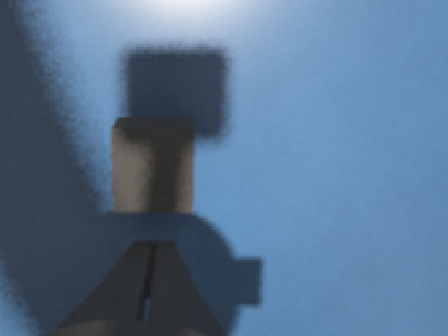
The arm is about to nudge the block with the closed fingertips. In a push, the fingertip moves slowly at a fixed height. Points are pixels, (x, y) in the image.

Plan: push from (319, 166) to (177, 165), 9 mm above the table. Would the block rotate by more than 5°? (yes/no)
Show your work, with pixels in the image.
In the image, it goes mostly left.
The center of mass is at (154, 163).
The push's line passes through the center of mass.
Pushing left, through the center of mass, slides it with almost no turn.
Answer: no
